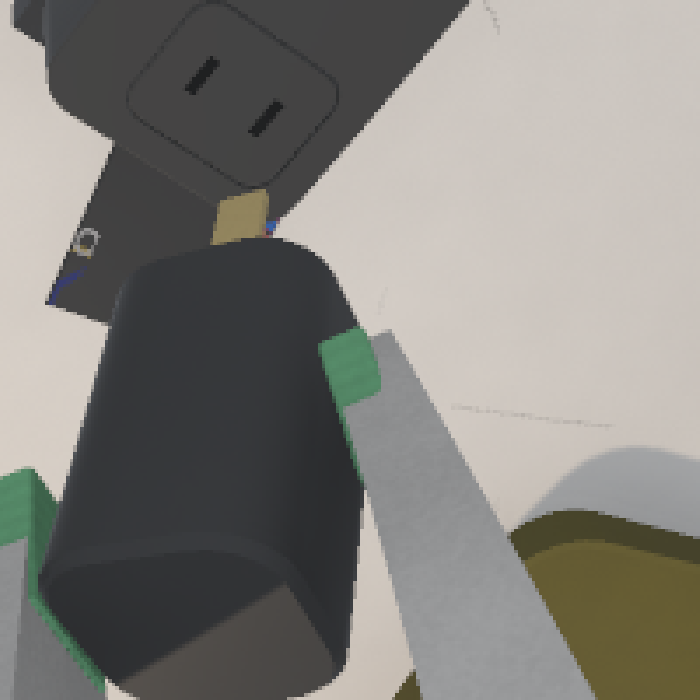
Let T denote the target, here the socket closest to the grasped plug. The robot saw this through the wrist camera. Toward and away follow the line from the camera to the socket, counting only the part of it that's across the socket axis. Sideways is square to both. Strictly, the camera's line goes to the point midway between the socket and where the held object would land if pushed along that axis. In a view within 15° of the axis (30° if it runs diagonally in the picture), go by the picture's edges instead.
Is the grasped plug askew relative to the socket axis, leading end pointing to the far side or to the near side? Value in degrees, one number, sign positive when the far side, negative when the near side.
-5
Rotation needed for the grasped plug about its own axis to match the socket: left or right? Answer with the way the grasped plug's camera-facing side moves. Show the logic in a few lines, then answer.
Across its leading end, its midline runs from [242, 238] to [286, 227]
Matched to the socket, that would run from [249, 246] to [279, 219]
So it's rolled about 27° right
Final answer: Left
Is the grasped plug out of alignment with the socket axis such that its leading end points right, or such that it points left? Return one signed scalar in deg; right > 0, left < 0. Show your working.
Leading end at [264, 233]
50 mm back along its center line: [211, 537]
If it were straight, that would be at [338, 483]
The difference has a component of 140.0 px left
At about 9.68 px/mm, that's 140.0 / 9.68 = 14.5 mm
Its rear end leans asin(14.5 / 50) = 17° that way, so its leading end points right
Final answer: 17
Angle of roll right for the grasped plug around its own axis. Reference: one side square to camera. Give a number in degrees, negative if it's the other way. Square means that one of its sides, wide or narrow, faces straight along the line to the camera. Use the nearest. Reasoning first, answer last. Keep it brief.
Across its leading end, its midline runs from [242, 238] to [286, 227]
Square to the camera, that would run from [240, 229] to [287, 236]
So it's rolled about 29° left
Final answer: -29
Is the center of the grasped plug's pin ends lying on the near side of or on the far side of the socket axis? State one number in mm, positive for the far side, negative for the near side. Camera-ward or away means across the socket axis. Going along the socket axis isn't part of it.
2.1
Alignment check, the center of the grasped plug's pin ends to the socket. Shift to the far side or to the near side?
Near side
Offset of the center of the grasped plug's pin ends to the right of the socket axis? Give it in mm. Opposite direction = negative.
-2.0
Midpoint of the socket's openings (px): [234, 97]
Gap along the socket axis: 36.2 mm
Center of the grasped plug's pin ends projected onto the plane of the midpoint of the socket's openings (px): [226, 113]
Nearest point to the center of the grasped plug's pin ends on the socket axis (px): [274, 215]
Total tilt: 18°
